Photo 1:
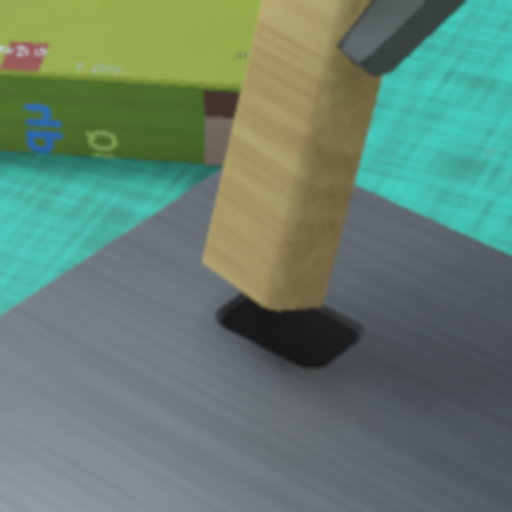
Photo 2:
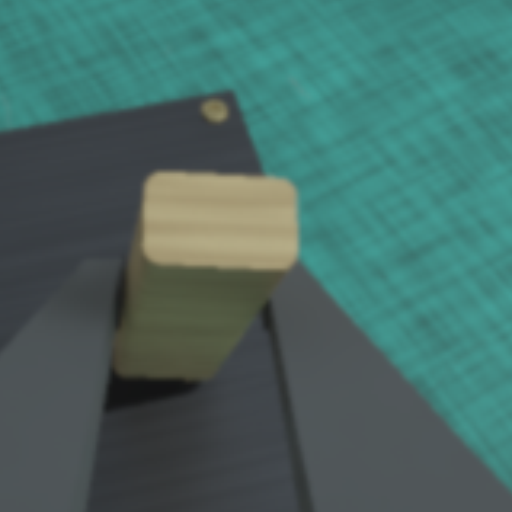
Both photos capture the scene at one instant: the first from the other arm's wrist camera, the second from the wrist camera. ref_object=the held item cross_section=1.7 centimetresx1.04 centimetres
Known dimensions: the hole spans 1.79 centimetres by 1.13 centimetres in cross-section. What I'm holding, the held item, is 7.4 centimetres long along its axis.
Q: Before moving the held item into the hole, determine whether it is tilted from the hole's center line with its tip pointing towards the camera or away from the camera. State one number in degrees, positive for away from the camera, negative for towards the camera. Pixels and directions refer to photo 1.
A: -15.2
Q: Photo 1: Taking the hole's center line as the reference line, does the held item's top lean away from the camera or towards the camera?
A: away
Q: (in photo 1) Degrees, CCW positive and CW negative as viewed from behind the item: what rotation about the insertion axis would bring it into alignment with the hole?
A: 14.6°
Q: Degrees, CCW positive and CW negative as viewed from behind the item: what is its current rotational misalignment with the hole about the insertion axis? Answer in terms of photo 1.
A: -14.6°
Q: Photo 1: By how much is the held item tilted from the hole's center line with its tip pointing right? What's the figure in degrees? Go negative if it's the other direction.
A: -12.6
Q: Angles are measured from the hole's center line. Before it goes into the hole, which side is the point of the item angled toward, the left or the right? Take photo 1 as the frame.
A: It's angled toward the left.
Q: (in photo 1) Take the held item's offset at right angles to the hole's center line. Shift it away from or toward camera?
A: Toward
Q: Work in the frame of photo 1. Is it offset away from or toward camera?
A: Away
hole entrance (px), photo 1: [289, 324]
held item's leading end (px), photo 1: [262, 282]
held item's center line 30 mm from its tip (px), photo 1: [314, 69]
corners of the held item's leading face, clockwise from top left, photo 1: [196, 258], [255, 255], [329, 306], [270, 311]
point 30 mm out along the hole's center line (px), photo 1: [292, 135]
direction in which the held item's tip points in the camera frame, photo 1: [-0.21, 0.85, 0.48]
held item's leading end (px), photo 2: [165, 345]
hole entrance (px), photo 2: [139, 369]
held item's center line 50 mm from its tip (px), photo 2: [198, 272]
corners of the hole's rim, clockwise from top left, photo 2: [80, 350], [183, 328], [200, 387], [93, 411]
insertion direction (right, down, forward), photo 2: [-0.03, 0.67, 0.74]
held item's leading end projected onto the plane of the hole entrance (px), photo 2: [165, 361]
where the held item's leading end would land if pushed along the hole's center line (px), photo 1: [262, 312]
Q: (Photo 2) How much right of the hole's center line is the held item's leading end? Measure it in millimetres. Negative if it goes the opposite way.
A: 4.3
